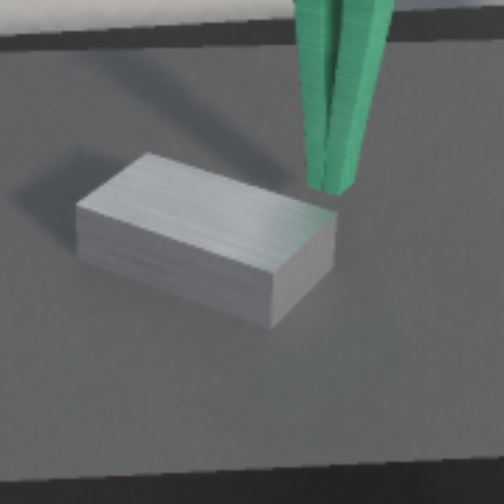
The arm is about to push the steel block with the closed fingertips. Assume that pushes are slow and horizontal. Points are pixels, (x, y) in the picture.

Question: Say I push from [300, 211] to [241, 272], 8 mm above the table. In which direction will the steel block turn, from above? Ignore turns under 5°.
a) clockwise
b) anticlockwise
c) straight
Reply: a
